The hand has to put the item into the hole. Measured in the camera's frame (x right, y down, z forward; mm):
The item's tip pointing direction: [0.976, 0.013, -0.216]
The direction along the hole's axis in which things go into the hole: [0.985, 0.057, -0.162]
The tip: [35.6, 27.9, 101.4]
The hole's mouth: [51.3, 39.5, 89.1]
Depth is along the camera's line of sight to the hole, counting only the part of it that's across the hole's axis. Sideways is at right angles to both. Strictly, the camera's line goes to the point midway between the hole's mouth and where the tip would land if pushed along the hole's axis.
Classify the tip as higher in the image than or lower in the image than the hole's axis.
higher

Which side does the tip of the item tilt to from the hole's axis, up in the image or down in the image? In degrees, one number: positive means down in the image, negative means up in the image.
-1

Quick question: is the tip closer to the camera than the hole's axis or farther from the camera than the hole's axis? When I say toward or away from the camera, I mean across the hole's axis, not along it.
farther

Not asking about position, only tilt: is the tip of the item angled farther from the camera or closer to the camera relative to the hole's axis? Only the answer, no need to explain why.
closer
